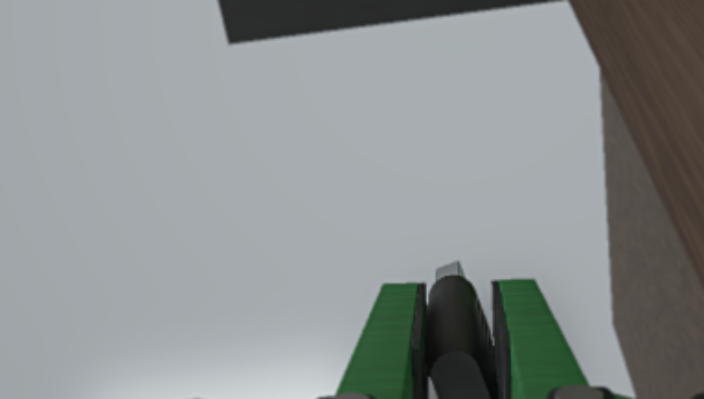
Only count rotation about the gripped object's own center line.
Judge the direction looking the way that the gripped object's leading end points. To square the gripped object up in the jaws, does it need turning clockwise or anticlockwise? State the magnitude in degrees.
Clockwise, 18°
